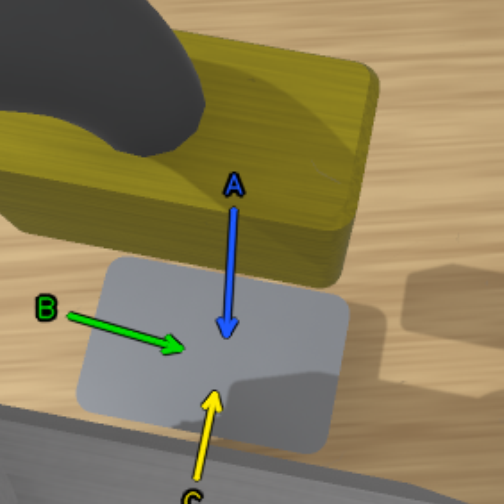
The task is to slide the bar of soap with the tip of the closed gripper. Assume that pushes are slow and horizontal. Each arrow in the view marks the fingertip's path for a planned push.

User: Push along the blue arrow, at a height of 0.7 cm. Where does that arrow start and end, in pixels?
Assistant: From (233, 209) to (226, 334)

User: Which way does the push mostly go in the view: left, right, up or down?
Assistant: down

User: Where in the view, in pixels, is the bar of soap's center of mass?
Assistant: (220, 358)

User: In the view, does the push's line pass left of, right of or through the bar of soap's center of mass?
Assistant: Through it

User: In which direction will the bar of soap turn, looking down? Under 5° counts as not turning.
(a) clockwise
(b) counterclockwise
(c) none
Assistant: c
